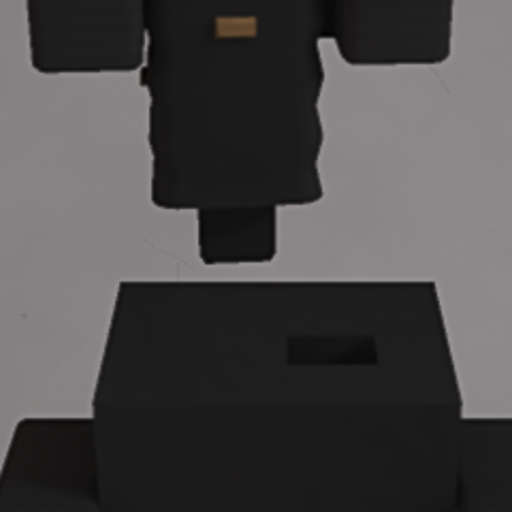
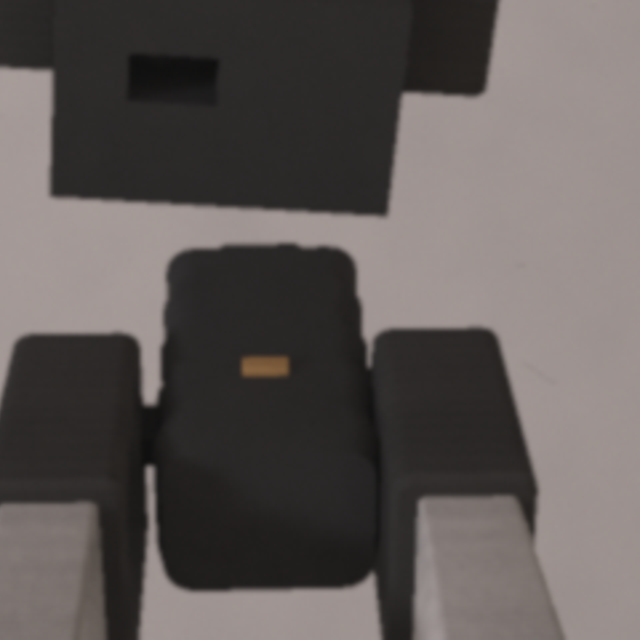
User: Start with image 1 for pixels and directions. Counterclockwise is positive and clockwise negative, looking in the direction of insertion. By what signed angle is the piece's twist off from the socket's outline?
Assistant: +5°
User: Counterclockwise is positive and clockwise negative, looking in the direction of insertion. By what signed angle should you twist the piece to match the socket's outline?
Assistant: -5°
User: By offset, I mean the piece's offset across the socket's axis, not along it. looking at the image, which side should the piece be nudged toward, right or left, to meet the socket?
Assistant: right
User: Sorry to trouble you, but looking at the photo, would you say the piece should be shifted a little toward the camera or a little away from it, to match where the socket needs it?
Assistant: toward
